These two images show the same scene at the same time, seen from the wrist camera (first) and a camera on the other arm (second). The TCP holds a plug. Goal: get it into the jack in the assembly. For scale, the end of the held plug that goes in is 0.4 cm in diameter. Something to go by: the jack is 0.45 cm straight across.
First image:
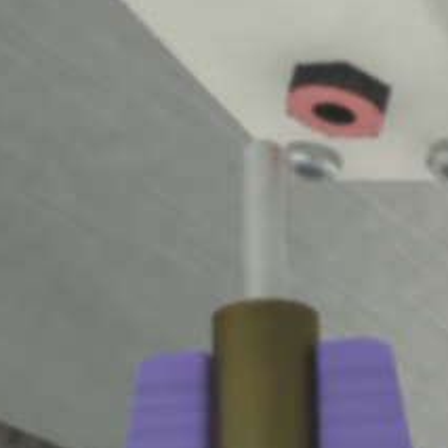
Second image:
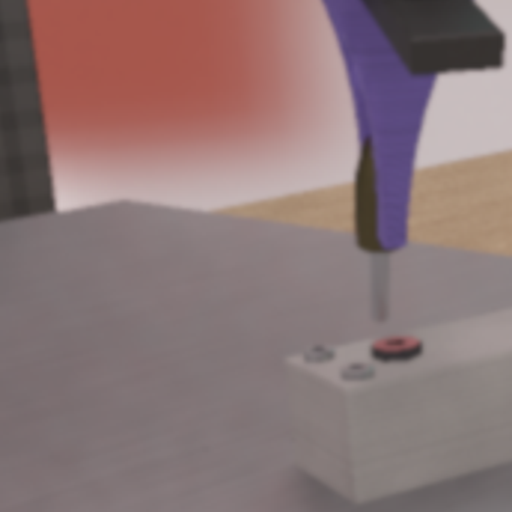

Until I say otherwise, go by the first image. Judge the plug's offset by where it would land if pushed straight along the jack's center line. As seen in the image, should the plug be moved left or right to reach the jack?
Right
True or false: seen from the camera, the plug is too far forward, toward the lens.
False
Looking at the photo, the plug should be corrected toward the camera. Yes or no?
Yes
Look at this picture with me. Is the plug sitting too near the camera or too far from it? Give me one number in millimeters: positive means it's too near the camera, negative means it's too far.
-3 mm
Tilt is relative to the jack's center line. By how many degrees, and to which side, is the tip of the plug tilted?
15° to the left
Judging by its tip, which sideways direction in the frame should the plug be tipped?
Right
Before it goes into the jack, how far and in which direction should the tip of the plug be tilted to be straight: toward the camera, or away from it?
6° toward the camera
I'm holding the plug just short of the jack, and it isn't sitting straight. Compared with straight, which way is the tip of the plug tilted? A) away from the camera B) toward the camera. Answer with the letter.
A
